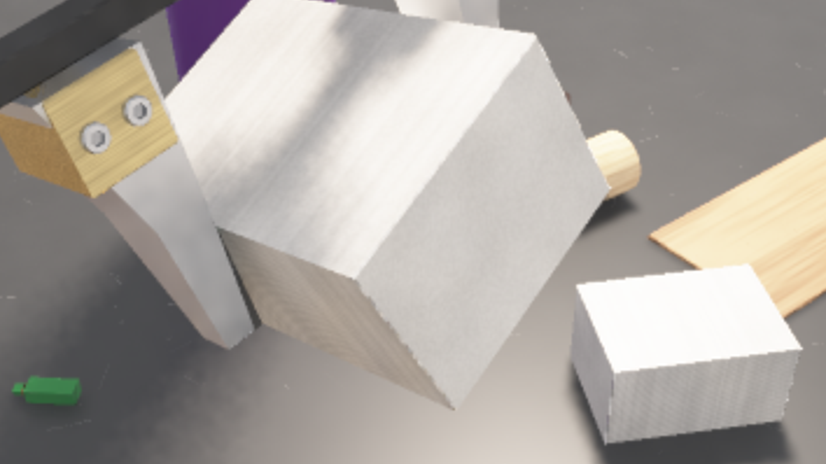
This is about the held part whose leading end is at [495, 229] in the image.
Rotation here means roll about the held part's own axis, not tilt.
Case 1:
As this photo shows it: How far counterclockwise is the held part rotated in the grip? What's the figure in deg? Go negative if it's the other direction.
16
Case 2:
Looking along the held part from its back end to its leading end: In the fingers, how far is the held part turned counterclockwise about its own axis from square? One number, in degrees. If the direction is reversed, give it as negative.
-16
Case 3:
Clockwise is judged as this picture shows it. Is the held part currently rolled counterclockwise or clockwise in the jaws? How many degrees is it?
16° counterclockwise
